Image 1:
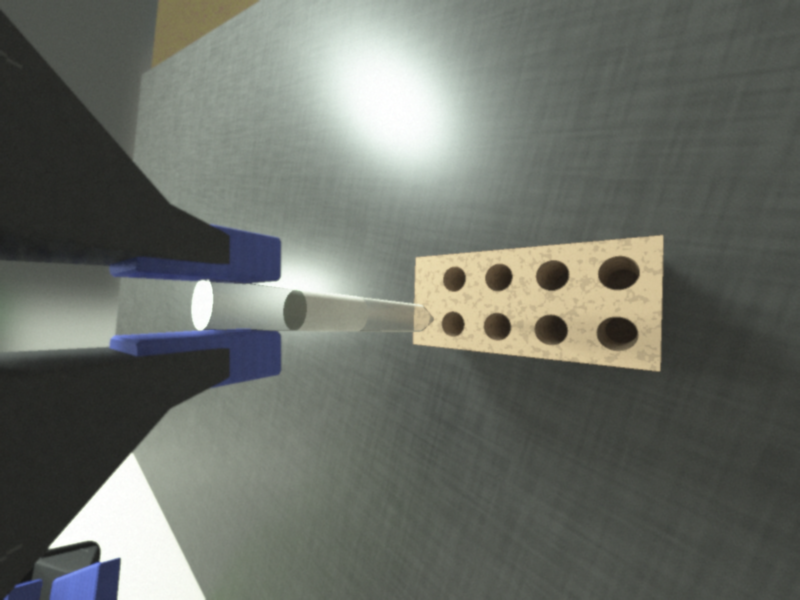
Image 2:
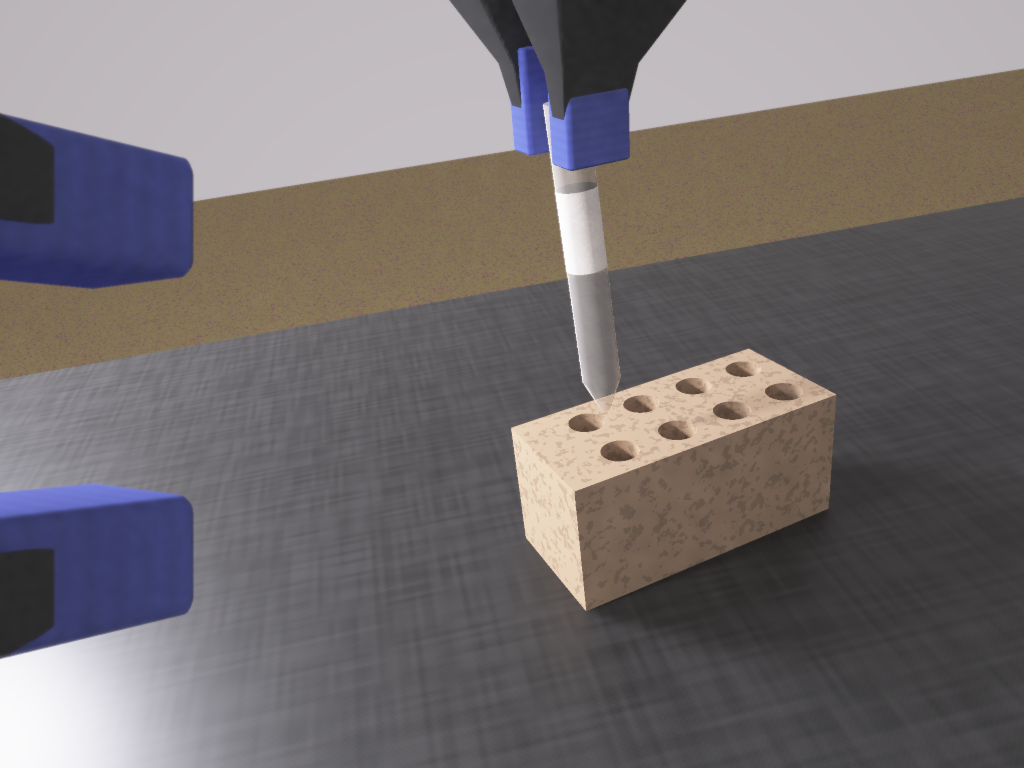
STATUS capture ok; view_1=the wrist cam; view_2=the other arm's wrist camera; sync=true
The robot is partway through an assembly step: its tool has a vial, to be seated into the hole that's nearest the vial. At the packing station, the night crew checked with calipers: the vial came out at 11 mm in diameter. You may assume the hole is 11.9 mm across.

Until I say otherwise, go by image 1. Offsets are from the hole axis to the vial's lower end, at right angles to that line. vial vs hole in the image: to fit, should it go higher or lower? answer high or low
low

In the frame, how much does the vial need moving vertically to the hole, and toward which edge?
2 mm, toward the bottom edge

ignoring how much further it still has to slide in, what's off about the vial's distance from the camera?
it's too far

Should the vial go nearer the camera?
Yes

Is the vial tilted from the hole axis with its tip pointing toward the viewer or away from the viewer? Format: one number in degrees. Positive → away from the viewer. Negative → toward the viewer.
-1.8

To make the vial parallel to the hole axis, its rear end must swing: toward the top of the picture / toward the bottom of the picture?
down

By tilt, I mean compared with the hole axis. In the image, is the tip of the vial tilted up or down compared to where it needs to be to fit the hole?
down
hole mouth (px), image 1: [452, 324]
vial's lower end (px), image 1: [431, 319]
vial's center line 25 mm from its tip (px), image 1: [393, 316]
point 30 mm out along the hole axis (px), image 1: [416, 325]
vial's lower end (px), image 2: [605, 408]
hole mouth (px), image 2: [619, 450]
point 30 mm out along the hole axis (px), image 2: [613, 361]
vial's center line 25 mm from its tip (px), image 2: [595, 331]
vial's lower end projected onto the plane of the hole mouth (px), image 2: [608, 450]
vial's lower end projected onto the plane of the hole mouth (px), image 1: [447, 319]
